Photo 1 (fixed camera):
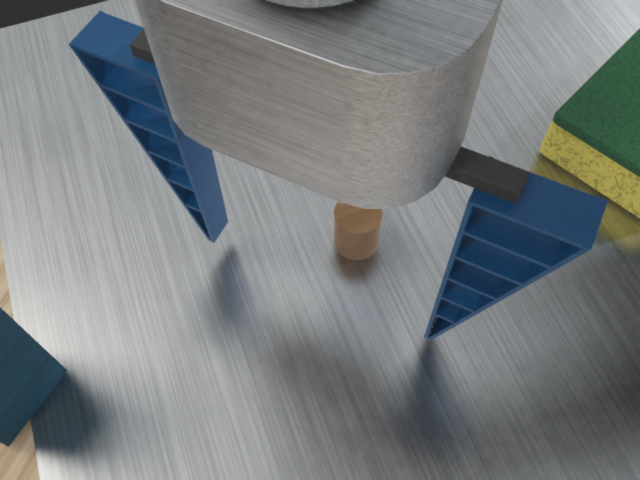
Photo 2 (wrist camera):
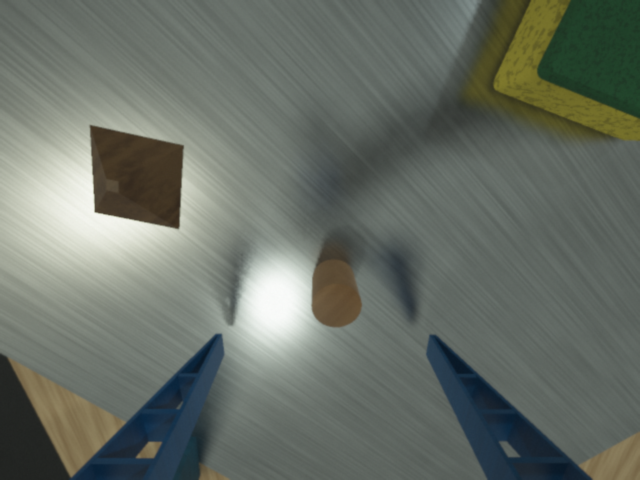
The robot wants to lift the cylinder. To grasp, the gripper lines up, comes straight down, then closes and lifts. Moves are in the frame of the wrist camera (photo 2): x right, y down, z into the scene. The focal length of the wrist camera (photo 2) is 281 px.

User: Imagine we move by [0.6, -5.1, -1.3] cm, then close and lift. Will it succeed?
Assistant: No

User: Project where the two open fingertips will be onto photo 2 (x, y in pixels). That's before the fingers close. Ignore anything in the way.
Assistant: [228, 243] and [451, 245]
